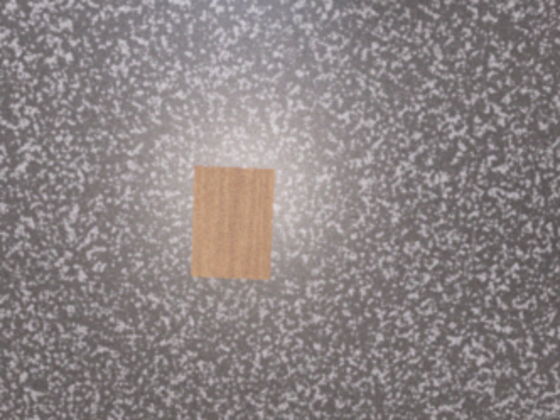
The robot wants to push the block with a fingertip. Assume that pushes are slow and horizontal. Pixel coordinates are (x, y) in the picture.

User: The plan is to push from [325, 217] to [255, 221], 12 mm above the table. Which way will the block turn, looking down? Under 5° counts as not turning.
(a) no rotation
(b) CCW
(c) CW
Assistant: a
